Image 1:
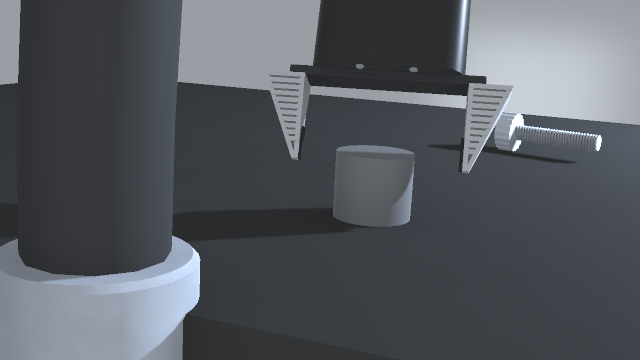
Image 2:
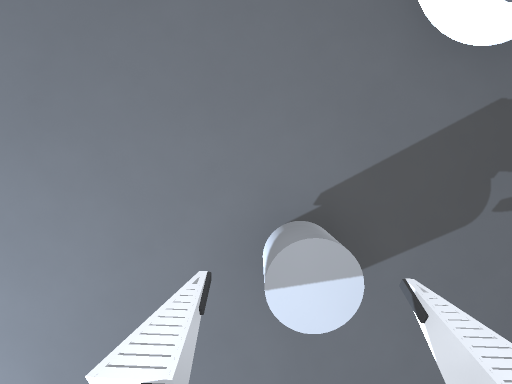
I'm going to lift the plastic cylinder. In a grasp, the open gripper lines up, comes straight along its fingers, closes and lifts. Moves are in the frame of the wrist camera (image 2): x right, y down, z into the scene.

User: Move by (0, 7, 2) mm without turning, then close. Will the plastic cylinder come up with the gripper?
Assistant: Yes.

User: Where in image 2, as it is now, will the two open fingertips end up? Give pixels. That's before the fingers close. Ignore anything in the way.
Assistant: (212, 286) and (398, 293)

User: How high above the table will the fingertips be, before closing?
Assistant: 32 mm

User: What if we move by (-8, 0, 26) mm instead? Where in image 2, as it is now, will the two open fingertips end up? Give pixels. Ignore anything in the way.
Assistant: (205, 260) and (362, 266)

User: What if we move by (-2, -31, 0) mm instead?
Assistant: (207, 216) and (396, 223)

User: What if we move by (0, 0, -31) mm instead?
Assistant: (197, 300) and (445, 310)
